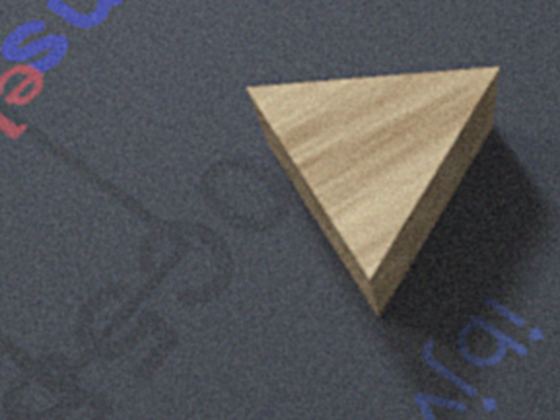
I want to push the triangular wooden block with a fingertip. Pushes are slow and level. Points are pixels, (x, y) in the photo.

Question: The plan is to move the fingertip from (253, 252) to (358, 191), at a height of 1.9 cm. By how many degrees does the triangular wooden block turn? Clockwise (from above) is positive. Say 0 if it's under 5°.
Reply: -15
